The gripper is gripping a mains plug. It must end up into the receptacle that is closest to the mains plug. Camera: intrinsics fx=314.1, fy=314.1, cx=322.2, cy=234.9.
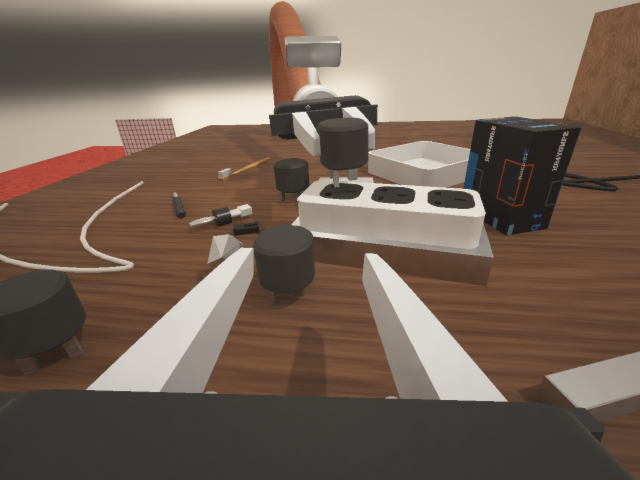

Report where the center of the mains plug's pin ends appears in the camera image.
[344, 180]
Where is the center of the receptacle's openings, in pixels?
[341, 190]
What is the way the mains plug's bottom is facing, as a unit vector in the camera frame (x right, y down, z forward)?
[0.07, 0.86, 0.51]
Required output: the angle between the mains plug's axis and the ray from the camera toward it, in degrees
69
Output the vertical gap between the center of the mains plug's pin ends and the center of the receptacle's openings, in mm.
9.0
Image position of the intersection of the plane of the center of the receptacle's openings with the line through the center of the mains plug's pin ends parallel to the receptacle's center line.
[344, 190]
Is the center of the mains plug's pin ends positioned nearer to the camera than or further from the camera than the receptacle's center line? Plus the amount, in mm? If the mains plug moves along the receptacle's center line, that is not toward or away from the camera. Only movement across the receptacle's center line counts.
Unclear from this view: probably between 6.0 mm nearer and 5.0 mm further. A closer look or another angle would help.
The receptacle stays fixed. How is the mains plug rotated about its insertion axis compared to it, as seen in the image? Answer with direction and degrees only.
counterclockwise 26 degrees
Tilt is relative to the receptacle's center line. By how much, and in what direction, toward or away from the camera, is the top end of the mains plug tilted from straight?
3° toward the camera
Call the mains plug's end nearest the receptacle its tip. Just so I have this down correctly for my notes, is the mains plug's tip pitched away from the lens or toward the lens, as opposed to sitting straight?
Away
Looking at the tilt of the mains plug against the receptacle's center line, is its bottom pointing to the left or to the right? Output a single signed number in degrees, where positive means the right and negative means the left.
2
